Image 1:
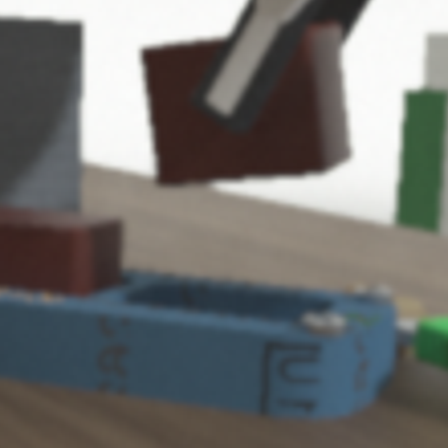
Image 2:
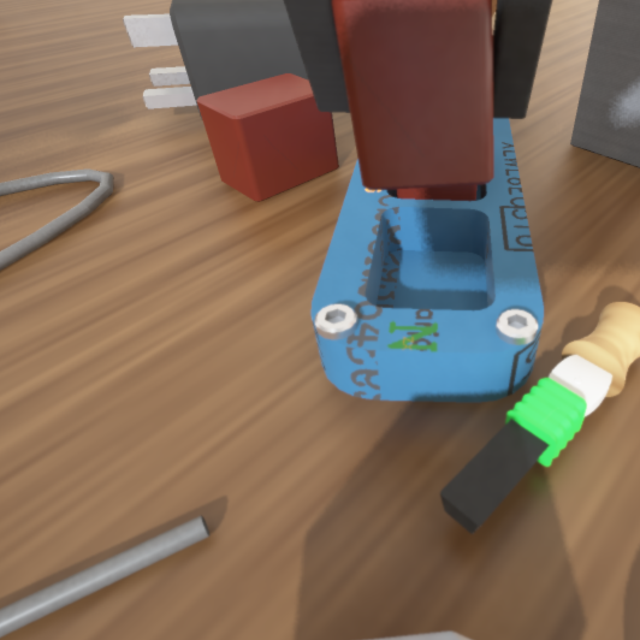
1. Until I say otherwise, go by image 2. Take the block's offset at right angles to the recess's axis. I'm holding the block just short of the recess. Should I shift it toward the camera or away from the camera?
I should shift it away from the camera.
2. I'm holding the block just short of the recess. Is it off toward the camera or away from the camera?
It's off toward the camera.
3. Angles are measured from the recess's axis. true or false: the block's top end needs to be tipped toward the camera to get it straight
true
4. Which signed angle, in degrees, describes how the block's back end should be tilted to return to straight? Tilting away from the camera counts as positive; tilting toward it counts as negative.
-8°
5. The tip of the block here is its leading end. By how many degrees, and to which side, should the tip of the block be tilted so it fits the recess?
5° to the left
